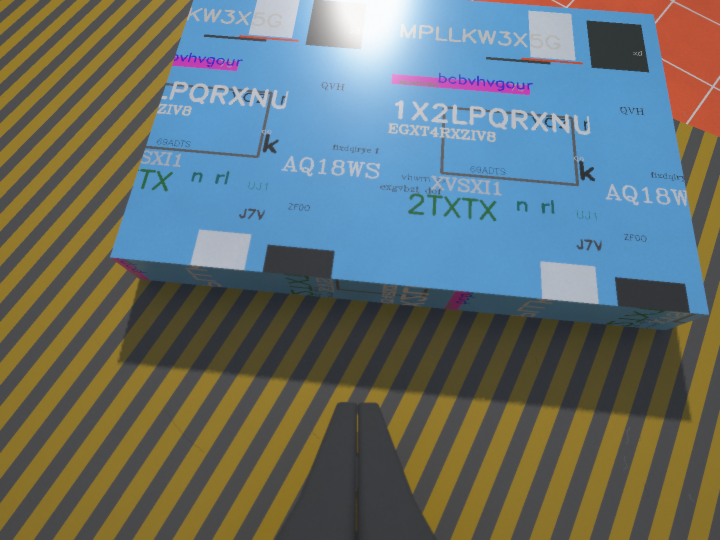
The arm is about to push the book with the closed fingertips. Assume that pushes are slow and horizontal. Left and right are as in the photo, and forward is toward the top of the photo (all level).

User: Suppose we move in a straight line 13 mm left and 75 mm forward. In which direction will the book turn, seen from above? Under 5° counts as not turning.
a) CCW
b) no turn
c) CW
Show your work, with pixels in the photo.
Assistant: The push goes from (357, 413) to (319, 187).
In the photo, it goes mostly up.
The center of mass is at (411, 139). Projected to the push's height, it's at (412, 132).
The push's line passes left of the center of mass.
Pushing up, left of the center of mass, turns it clockwise.
Answer: c

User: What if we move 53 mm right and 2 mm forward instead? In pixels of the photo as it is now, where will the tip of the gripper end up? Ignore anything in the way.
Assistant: (538, 404)

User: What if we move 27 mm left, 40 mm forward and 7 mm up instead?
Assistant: (267, 274)

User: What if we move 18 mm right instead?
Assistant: (419, 413)

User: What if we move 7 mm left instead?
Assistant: (331, 413)

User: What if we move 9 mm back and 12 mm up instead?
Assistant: (357, 448)

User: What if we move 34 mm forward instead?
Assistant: (357, 299)
